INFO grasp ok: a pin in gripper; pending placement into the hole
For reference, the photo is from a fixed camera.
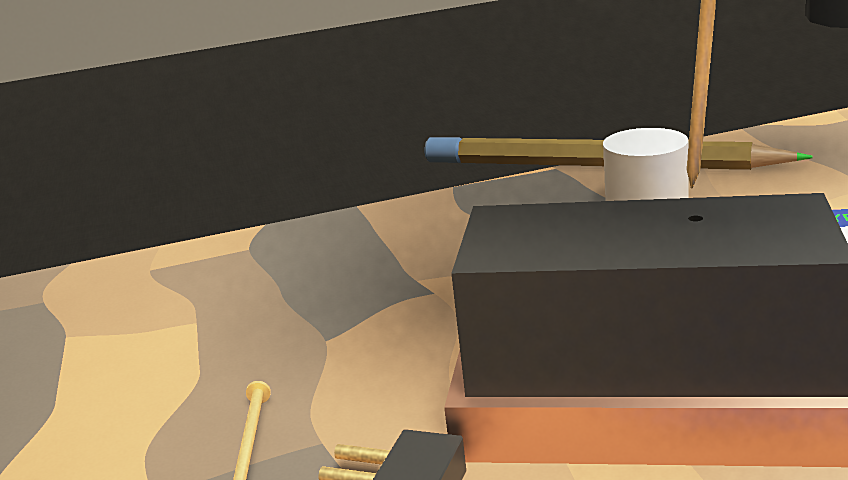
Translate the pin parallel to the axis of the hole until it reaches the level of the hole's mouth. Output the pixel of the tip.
[692, 230]
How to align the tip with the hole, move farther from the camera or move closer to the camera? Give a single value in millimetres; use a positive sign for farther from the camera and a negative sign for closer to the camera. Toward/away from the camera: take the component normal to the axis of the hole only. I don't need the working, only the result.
6.3
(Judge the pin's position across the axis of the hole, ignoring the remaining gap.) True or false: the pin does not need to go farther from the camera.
False
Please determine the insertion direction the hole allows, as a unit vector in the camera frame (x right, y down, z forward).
[0.11, 0.91, 0.40]
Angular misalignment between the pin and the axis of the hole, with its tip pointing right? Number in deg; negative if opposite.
-5
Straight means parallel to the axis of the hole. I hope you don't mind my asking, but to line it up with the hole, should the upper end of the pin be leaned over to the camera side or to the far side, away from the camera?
Far side
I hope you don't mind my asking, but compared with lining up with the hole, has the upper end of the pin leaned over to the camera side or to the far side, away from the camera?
Camera side
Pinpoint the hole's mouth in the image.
[695, 218]
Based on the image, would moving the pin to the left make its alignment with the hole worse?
Yes
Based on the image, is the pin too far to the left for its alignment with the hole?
Yes
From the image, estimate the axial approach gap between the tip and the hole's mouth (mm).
9.5
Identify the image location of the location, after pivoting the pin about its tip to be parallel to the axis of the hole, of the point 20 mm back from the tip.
[691, 92]
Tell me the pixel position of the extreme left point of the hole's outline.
[688, 218]
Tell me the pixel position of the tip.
[691, 188]
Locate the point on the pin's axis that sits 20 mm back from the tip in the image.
[700, 94]
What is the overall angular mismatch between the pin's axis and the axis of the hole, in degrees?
6
